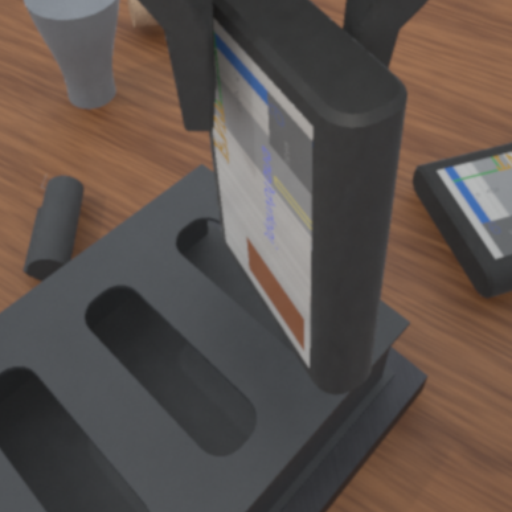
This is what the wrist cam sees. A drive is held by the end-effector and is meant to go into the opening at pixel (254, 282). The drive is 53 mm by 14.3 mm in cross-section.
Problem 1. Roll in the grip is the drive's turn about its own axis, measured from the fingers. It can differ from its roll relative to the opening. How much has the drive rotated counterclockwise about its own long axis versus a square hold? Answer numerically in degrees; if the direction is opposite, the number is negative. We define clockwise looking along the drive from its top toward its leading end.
29

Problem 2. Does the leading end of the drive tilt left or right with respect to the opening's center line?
right

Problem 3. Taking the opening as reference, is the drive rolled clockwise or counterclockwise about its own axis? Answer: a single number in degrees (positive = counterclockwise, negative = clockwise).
-17

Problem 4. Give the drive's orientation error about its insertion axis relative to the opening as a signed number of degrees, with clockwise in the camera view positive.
17°

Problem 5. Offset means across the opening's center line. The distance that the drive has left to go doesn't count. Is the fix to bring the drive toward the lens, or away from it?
Away from the lens, 12.5 mm.

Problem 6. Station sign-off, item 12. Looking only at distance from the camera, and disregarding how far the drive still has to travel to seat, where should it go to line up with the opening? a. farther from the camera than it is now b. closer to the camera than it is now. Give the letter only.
a
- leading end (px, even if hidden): [290, 297]
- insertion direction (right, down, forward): [0.00, 0.74, 0.67]
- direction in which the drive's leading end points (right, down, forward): [0.05, 0.75, 0.66]
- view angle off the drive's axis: 32°
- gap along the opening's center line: 13.9 mm
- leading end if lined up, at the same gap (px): [254, 252]
